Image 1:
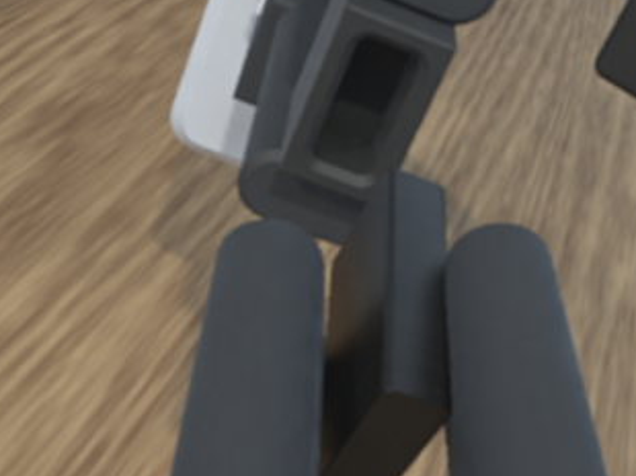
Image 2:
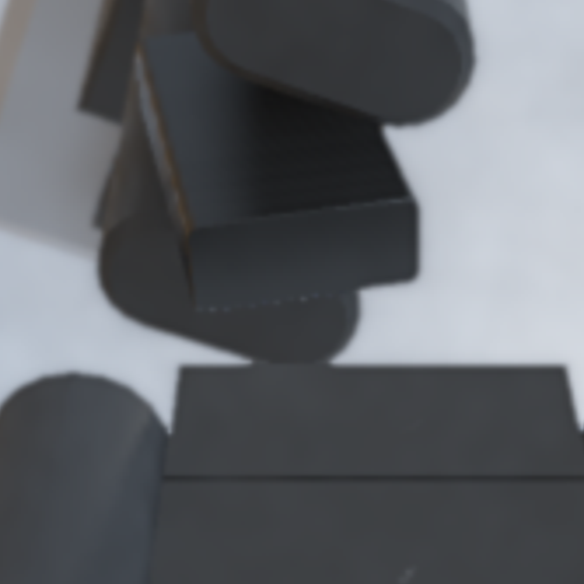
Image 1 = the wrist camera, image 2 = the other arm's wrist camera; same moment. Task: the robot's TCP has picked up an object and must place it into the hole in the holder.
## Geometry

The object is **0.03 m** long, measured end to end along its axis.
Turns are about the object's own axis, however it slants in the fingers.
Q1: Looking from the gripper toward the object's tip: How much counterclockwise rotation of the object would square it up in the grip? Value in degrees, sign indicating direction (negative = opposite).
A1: +23
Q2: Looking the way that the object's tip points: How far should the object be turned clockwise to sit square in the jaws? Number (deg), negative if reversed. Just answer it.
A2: -23
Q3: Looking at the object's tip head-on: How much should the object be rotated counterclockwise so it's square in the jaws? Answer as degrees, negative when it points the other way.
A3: -23
